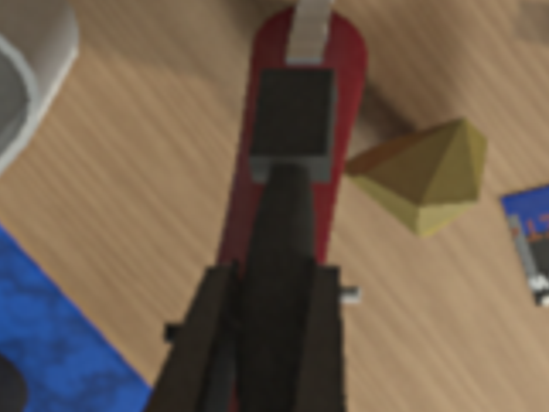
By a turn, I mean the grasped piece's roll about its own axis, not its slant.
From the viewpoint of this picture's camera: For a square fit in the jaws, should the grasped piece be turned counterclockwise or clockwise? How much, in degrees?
0 deg
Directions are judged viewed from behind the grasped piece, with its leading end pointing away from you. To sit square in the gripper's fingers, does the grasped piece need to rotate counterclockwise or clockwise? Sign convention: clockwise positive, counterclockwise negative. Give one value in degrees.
0
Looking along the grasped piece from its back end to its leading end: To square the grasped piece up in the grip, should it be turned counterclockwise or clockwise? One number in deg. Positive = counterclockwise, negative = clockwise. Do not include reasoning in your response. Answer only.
0
